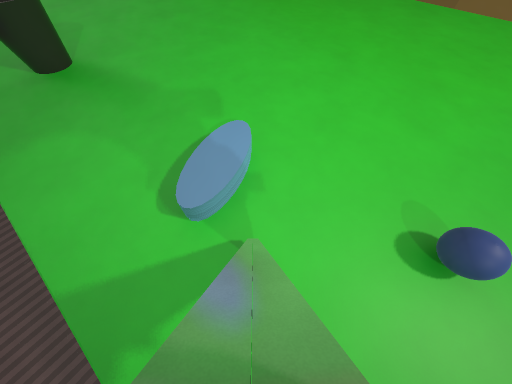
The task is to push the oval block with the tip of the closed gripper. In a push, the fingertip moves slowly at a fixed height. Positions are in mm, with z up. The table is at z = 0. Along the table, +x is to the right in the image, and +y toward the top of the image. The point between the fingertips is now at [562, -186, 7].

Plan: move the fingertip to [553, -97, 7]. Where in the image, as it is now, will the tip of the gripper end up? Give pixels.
[244, 162]

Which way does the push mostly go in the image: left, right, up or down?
up

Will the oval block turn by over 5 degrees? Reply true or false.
true
